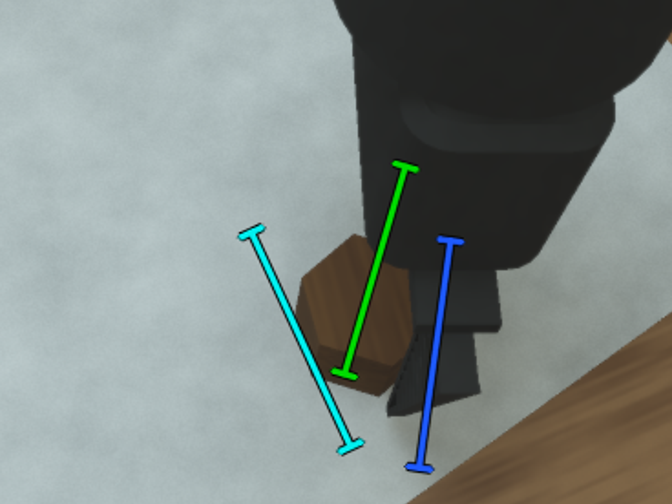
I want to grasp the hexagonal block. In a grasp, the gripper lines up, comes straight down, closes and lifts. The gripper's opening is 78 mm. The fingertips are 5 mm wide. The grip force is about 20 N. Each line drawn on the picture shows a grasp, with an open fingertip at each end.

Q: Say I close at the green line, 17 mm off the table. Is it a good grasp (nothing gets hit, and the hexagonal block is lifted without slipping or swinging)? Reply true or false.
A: true
